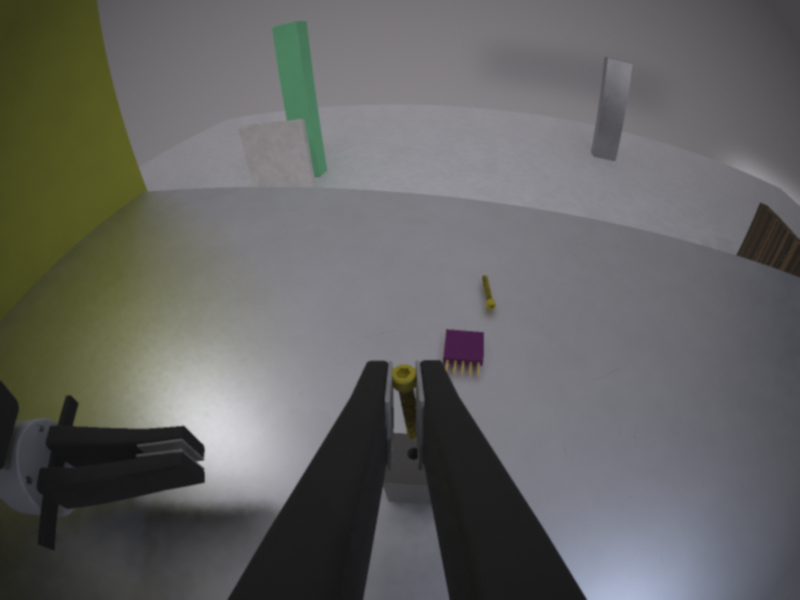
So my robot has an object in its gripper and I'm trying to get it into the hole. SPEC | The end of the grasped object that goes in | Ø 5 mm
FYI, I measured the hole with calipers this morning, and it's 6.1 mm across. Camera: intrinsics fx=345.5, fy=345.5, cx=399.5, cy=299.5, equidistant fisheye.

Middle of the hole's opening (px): (413, 453)
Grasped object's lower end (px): (414, 434)
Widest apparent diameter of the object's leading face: 13 px
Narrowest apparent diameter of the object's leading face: 11 px
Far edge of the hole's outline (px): (413, 447)
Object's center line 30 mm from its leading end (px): (405, 384)
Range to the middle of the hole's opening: 15.9 cm
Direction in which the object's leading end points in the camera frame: [0.12, 0.79, 0.59]
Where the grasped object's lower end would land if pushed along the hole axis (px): (415, 460)
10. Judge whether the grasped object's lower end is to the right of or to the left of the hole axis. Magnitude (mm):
0 mm
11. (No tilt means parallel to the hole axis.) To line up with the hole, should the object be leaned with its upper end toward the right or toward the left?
Its upper end should be leaned toward the right.
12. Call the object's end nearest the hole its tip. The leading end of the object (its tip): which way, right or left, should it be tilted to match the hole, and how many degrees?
Left, 3.9°
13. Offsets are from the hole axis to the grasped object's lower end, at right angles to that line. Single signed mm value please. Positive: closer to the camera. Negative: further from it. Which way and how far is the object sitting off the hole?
3
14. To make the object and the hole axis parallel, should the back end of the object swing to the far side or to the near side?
Near side
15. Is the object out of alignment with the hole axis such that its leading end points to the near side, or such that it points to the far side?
Near side
